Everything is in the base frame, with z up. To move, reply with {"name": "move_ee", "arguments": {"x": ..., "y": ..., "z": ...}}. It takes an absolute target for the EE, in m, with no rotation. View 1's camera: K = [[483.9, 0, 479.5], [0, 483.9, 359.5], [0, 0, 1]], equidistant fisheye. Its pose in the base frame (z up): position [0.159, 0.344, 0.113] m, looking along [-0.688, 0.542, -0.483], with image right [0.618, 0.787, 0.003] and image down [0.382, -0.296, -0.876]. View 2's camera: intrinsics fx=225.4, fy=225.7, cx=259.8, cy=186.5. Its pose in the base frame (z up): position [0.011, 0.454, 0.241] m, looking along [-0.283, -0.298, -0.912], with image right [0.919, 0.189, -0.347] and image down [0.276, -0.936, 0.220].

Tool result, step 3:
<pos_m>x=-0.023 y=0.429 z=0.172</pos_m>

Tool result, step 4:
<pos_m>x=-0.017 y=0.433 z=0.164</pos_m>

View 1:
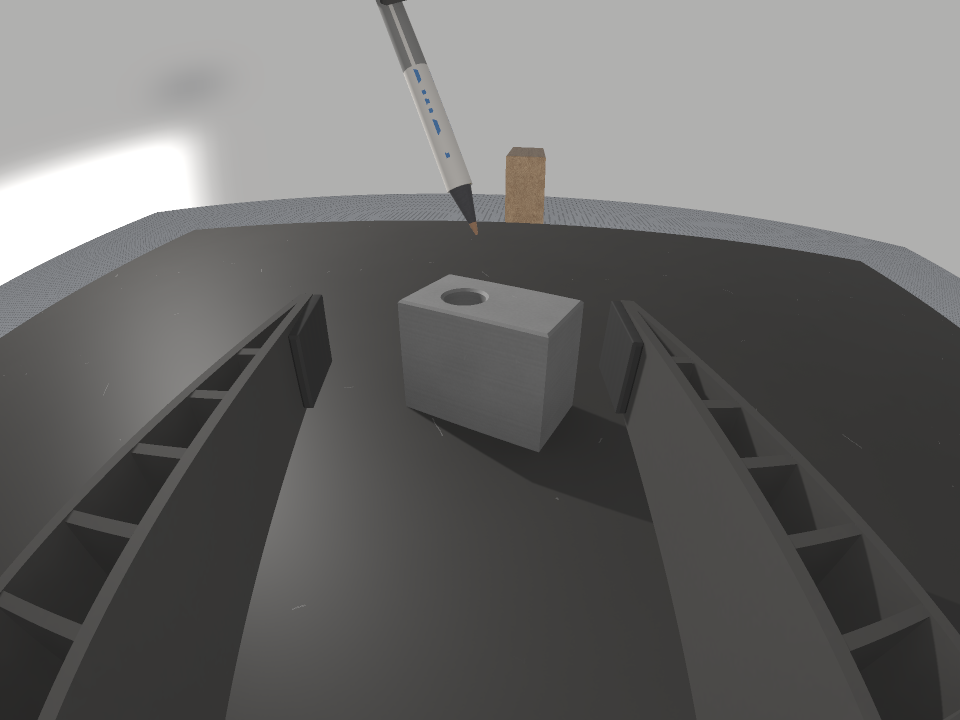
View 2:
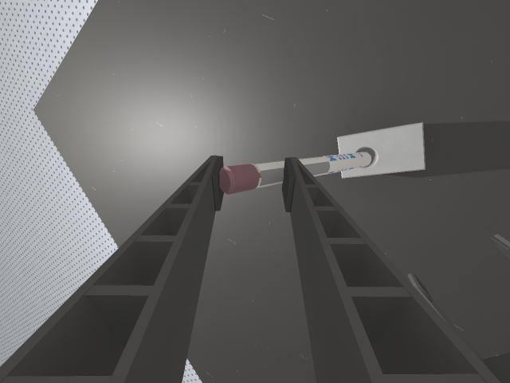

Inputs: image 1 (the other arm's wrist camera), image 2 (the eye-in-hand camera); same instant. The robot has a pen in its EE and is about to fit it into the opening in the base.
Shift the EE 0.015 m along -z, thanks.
{"name": "move_ee", "arguments": {"x": -0.017, "y": 0.433, "z": 0.149}}
